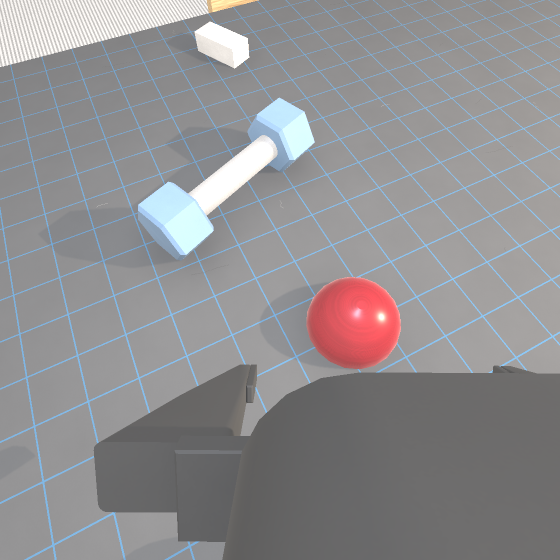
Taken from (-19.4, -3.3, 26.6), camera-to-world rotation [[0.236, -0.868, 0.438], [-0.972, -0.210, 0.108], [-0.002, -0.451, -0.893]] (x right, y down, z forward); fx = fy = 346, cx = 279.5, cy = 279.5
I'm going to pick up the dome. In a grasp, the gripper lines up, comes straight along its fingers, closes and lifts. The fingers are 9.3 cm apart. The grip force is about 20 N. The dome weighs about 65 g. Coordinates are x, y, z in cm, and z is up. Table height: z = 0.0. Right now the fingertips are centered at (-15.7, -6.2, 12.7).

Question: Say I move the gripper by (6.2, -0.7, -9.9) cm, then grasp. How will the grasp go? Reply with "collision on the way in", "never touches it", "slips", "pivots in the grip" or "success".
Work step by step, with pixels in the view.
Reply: Open fingertips: (296, 319) and (424, 320)
Their height above the table: 2.8 cm
Way in: clear.
The fingers overlap it by 0.9 cm from their tips.
They meet a corner or a slope.
That's too steep for friction to hold.
Answer: slips

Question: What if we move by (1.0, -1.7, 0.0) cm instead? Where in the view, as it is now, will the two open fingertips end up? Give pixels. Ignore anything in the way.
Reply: (304, 356) and (535, 358)

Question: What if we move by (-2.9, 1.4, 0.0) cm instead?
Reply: (199, 439) and (454, 441)

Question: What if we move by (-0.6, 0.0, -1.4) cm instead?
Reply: (255, 391) and (474, 392)

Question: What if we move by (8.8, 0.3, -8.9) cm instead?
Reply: (291, 279) and (417, 279)

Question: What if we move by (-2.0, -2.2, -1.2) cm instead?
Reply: (298, 441) and (533, 442)

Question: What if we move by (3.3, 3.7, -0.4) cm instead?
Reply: (200, 283) and (402, 284)

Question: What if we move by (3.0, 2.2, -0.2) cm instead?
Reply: (227, 295) and (436, 296)
